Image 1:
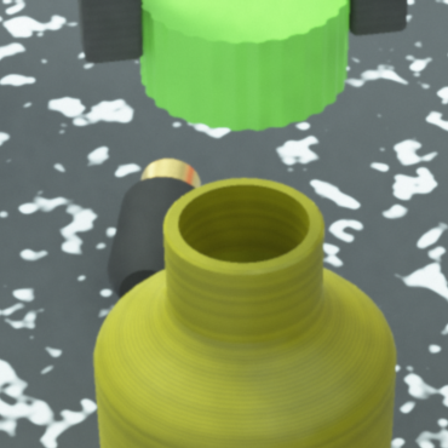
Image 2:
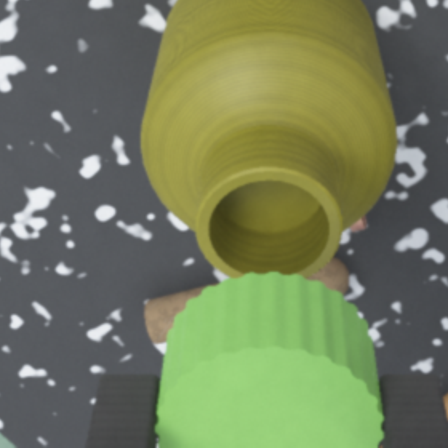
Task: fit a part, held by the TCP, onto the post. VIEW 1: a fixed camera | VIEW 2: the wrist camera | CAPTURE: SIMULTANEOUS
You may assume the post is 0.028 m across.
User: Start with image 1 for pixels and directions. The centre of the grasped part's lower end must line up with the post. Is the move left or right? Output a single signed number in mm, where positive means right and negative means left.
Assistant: -0.3

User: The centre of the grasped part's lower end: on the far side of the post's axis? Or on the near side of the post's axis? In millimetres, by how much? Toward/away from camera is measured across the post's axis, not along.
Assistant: 1.0 mm to the near side

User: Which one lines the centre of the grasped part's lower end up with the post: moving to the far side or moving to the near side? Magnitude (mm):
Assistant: 1.0 mm to the far side

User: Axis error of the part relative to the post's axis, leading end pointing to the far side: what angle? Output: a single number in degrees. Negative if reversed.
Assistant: 0
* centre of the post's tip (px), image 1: [243, 222]
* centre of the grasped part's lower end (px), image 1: [244, 73]
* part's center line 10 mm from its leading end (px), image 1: [243, 19]
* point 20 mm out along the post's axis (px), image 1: [243, 126]
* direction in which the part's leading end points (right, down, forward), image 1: [0.01, 0.76, 0.65]
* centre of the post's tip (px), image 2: [269, 230]
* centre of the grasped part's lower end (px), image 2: [269, 353]
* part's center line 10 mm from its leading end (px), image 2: [269, 402]
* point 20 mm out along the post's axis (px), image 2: [269, 303]
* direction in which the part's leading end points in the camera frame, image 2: [0.00, -0.45, 0.89]
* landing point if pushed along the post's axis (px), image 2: [269, 235]
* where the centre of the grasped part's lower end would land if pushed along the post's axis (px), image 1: [245, 226]
